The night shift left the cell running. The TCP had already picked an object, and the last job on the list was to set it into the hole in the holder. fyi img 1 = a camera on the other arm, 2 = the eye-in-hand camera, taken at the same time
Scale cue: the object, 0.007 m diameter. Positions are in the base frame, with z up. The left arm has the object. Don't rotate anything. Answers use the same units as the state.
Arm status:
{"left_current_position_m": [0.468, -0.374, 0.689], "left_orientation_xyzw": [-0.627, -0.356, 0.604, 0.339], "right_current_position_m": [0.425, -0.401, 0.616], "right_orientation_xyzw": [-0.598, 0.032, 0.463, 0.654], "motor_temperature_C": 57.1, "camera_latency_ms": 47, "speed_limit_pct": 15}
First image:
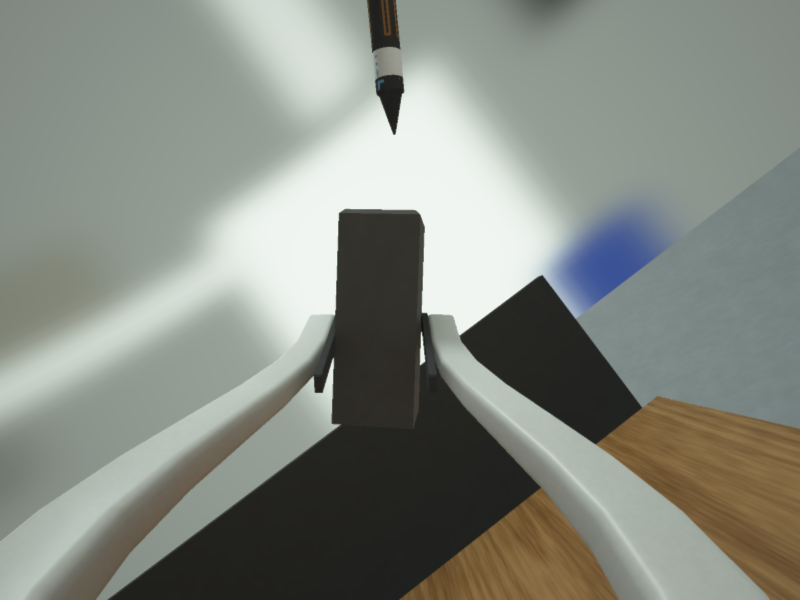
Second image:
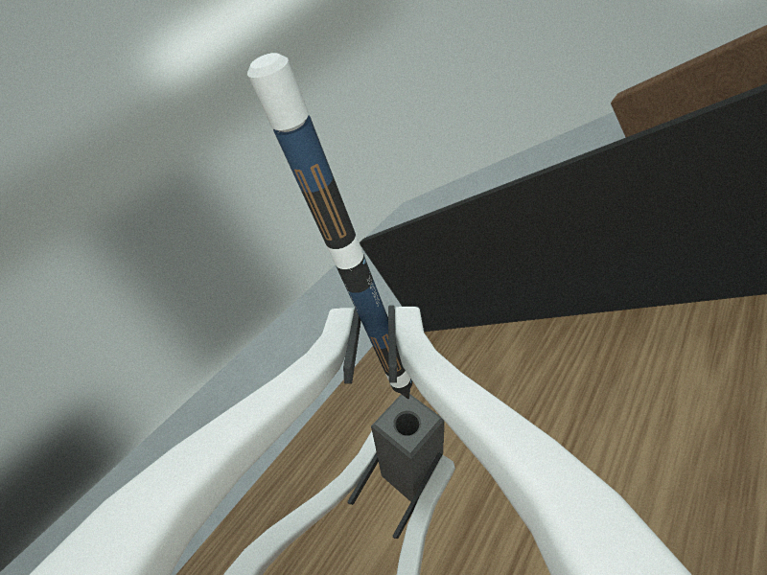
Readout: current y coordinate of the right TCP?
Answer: -0.401 m
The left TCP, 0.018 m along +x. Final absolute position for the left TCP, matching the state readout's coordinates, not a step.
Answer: [0.486, -0.374, 0.689]
